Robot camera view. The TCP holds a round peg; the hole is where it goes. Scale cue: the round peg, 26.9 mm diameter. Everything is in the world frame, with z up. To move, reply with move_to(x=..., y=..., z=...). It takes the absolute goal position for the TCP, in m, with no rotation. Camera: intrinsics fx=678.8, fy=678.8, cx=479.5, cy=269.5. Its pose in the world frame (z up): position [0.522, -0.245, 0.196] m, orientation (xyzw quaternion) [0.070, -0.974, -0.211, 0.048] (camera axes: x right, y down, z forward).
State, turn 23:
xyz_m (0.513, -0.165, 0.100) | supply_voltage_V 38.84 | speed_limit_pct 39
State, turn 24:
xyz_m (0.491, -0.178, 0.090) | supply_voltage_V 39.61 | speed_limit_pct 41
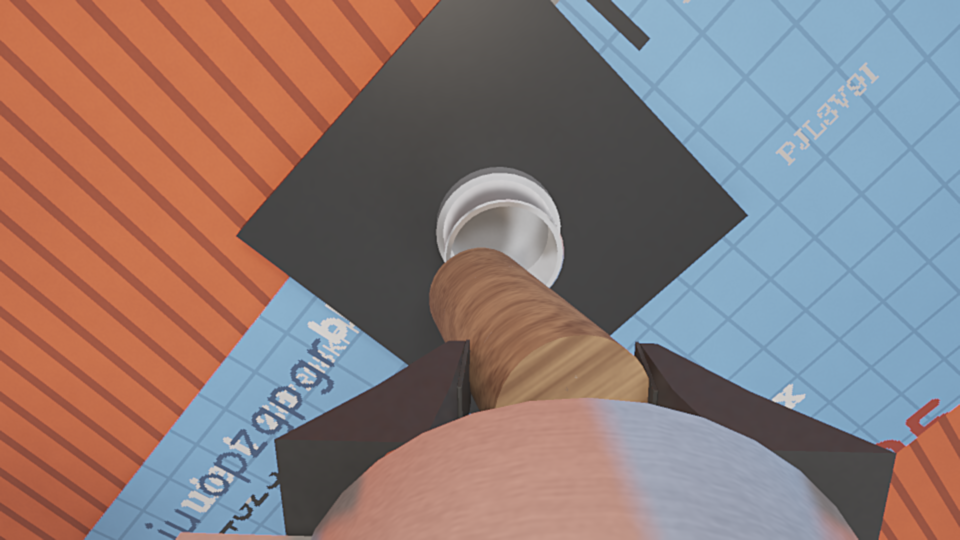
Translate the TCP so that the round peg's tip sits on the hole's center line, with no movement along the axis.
move_to(x=0.485, y=-0.188, z=0.090)
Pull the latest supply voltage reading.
39.61 V
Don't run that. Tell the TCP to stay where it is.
move_to(x=0.491, y=-0.178, z=0.090)
